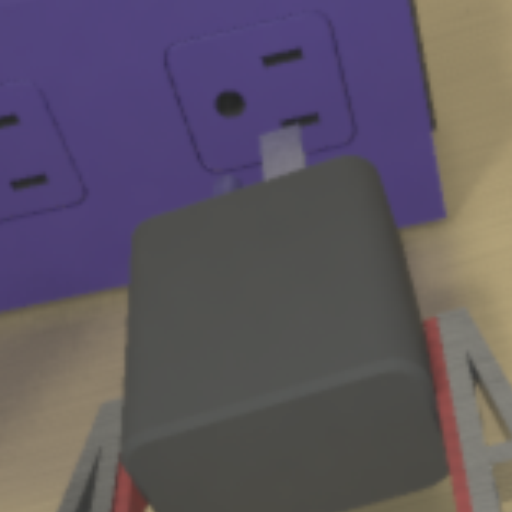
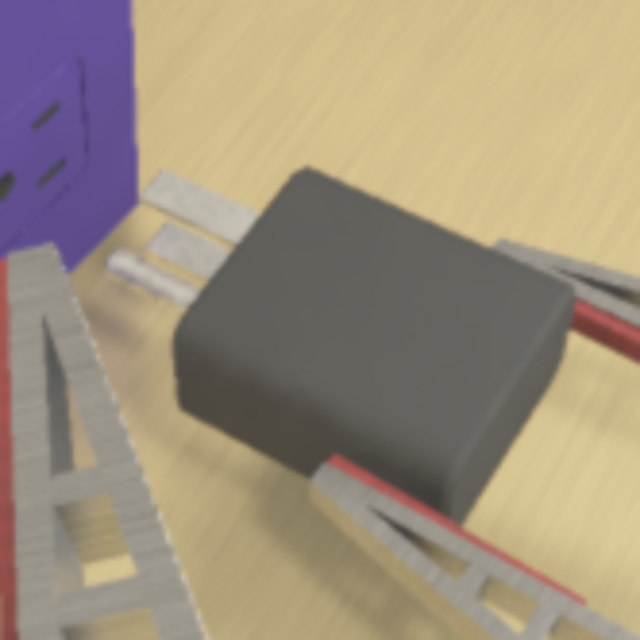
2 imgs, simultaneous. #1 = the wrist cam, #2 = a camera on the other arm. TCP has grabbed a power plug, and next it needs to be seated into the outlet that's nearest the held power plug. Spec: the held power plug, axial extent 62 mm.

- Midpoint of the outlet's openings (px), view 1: (262, 97)
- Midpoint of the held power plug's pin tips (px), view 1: (262, 175)
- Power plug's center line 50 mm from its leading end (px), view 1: (285, 395)
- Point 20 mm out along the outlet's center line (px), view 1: (263, 161)
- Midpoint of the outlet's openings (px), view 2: (28, 164)
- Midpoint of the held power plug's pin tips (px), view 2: (134, 234)
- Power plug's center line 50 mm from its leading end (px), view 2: (433, 380)
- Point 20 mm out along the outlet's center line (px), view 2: (131, 220)
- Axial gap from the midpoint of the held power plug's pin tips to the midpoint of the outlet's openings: 21.0 mm
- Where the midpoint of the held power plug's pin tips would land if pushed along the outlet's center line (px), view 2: (26, 175)
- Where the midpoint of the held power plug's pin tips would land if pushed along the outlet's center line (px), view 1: (261, 107)

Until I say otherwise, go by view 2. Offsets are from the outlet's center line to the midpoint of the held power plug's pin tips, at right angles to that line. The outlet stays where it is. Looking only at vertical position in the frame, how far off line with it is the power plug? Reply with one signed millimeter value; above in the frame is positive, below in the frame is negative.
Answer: -1.6 mm

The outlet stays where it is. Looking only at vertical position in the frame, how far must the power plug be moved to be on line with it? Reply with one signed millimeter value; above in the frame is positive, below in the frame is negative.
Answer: +1.6 mm

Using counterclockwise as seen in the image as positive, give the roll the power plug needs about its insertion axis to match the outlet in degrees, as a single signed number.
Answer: -5

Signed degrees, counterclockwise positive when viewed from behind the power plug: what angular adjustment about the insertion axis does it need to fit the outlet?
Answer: -5

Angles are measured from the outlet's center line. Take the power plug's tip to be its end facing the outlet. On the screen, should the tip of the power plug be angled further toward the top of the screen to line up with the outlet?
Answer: Yes

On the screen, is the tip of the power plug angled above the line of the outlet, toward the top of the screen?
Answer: No

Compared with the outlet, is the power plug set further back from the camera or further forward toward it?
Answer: Further back

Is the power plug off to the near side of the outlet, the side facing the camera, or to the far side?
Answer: far

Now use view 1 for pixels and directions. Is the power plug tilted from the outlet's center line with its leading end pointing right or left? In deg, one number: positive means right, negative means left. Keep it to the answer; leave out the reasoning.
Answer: -3

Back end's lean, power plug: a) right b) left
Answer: a

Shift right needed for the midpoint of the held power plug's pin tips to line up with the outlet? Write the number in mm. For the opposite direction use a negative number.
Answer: 0.2
